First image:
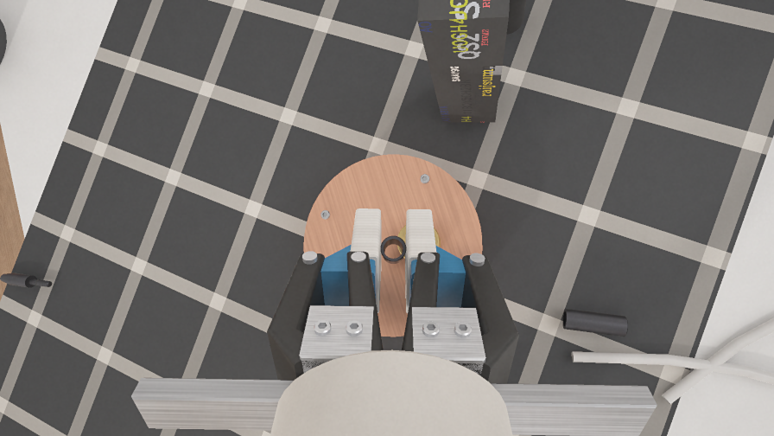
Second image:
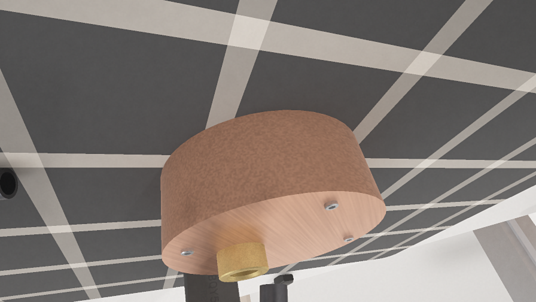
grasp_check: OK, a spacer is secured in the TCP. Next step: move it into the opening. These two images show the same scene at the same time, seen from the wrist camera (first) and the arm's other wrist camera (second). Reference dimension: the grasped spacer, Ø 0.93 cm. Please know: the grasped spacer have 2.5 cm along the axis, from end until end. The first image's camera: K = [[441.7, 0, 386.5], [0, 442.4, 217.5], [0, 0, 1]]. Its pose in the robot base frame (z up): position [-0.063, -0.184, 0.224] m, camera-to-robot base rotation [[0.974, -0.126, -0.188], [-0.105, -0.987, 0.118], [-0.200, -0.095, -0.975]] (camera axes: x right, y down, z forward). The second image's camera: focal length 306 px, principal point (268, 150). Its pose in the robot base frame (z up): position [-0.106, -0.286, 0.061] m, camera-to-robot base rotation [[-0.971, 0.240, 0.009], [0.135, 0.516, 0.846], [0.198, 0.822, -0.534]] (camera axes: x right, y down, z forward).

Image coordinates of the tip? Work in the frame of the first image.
(393, 252)
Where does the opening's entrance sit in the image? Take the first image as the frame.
(417, 241)
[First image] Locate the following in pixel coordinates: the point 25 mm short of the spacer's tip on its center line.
(393, 248)
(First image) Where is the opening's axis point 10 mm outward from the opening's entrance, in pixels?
(414, 240)
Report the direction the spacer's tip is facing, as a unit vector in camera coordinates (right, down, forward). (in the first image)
[0.01, 0.13, 0.99]
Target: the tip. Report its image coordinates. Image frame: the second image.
(273, 285)
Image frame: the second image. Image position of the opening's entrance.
(244, 275)
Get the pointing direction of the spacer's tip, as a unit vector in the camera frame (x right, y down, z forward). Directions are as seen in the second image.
[-0.01, -0.86, 0.51]
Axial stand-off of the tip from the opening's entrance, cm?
0.6 cm
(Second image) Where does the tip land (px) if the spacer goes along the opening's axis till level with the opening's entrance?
(269, 266)
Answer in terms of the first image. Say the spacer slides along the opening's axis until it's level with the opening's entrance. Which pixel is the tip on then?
(396, 252)
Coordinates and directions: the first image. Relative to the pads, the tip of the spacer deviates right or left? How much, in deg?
0°
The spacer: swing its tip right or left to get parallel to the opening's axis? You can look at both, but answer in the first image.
right
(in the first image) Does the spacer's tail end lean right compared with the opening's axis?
yes
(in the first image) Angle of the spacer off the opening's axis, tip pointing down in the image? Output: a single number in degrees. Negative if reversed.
+2
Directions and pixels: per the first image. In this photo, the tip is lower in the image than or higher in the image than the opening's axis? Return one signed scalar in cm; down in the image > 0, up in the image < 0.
+0.5
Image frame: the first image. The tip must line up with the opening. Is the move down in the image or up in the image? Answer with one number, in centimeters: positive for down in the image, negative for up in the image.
-0.5
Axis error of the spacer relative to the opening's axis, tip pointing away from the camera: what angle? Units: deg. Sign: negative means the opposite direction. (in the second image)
-2
